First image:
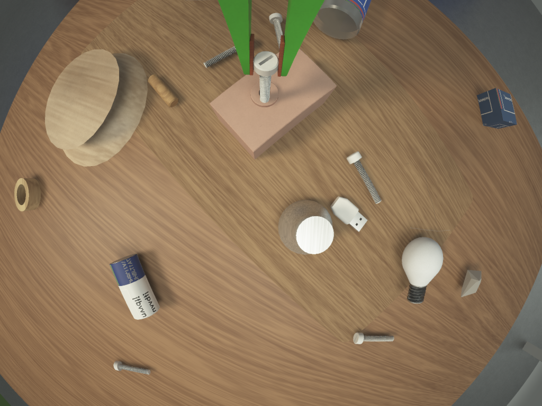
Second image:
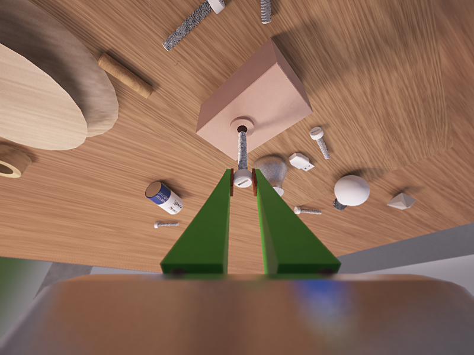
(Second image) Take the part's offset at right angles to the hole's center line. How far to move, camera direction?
4 mm toward the camera.
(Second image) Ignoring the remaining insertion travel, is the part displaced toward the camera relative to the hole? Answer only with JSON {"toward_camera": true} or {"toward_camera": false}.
{"toward_camera": false}
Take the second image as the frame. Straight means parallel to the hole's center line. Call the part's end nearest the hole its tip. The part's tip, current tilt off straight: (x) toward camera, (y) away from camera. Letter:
y
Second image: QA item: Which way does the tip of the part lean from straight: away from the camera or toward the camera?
The tip leans 2° away from the camera.
